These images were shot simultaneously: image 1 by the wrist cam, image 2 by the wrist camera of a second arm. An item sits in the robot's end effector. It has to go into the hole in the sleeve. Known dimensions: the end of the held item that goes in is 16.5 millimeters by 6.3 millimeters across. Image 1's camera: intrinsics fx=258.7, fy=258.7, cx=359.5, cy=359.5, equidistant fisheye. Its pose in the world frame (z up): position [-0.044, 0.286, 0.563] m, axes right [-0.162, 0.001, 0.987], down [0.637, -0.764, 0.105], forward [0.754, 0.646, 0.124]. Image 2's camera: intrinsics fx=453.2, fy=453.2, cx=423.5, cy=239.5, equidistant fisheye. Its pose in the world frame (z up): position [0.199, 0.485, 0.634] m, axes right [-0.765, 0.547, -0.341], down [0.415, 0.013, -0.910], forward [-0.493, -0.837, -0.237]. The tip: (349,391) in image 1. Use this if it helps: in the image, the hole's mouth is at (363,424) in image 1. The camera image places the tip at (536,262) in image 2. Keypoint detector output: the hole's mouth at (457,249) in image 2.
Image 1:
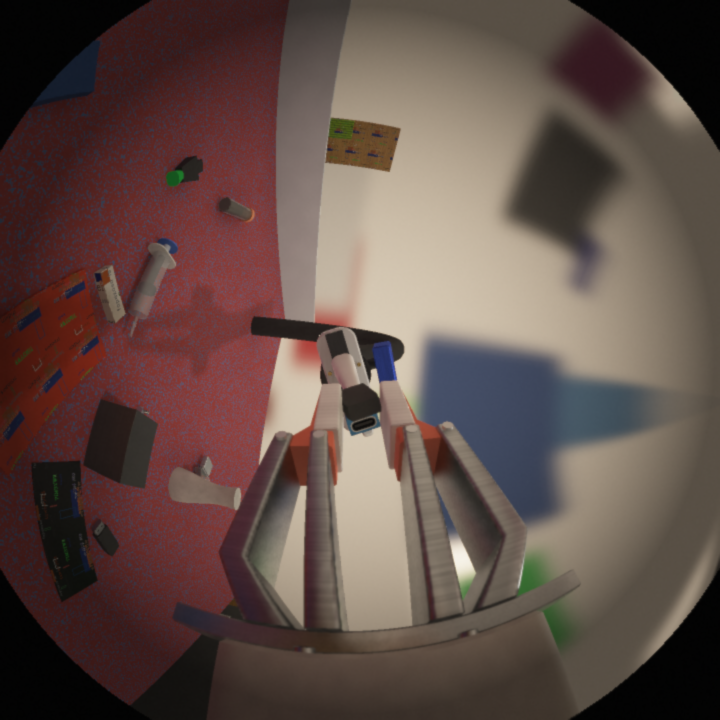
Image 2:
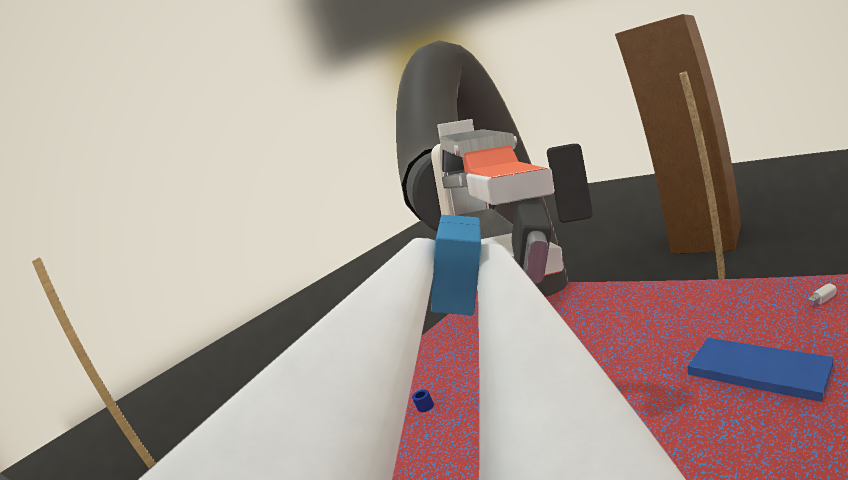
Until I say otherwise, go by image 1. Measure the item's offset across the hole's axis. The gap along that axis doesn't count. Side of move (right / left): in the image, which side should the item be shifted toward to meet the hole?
Right
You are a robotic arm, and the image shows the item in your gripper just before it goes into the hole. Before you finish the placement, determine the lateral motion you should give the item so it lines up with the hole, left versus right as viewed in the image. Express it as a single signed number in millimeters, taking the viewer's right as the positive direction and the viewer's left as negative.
+1.4 mm
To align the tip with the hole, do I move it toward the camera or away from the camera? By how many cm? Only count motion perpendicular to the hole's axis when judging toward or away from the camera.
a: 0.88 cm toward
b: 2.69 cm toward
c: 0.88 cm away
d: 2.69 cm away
d
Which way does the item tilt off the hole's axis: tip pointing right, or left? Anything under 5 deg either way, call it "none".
left
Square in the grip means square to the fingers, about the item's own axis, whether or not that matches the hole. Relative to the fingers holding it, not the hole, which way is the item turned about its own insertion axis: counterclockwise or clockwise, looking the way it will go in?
Counterclockwise
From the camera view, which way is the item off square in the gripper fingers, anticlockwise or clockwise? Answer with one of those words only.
anticlockwise
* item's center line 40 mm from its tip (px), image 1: (365,408)
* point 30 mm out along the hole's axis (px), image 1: (371,442)
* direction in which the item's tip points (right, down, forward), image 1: [-0.25, -0.11, 0.96]
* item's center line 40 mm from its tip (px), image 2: (524,216)
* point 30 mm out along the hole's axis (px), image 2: (459,223)
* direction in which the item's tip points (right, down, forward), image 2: [-0.10, 0.43, -0.90]
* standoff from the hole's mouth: 0.18 cm
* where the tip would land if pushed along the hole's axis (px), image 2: (537,264)
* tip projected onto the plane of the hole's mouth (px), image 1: (348,391)
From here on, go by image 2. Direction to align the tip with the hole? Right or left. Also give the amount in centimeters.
left, 2.51 cm
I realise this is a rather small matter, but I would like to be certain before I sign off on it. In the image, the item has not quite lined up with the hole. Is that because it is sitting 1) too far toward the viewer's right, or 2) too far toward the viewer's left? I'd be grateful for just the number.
1
